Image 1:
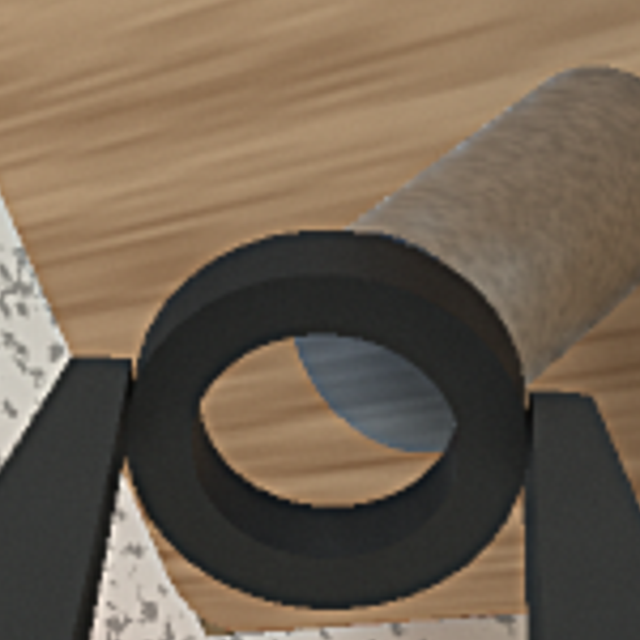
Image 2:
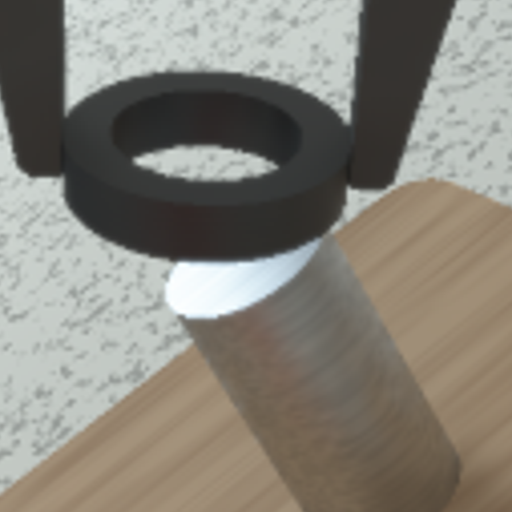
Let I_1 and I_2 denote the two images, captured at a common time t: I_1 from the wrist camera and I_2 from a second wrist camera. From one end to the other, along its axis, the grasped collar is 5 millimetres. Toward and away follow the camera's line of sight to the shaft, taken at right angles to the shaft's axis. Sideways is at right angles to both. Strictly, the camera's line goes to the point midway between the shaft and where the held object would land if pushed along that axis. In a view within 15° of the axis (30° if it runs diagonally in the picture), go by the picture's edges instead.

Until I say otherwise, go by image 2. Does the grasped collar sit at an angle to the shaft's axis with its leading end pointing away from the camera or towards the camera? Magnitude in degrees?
9° away
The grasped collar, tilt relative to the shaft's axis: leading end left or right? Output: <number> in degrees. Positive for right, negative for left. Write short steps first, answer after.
Leading end at (204, 191)
10 mm back along its center line: (209, 61)
If it were straight, that would be at (134, 76)
The difference has a component of 72.1 px right
At about 14.91 px/mm, that's 72.1 / 14.91 = 4.8 mm
Its tail end leans asin(4.8 / 10) = 29° that way, so its leading end points left
Answer: -29
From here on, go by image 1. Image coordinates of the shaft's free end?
(392, 344)
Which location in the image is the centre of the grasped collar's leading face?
(328, 399)
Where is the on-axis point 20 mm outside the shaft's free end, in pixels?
(172, 524)
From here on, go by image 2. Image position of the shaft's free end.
(244, 257)
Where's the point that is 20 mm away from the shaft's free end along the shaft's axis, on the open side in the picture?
(107, 31)
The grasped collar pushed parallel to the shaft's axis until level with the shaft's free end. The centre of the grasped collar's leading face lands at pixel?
(244, 258)
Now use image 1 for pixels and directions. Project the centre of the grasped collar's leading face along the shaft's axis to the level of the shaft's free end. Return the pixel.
(392, 347)
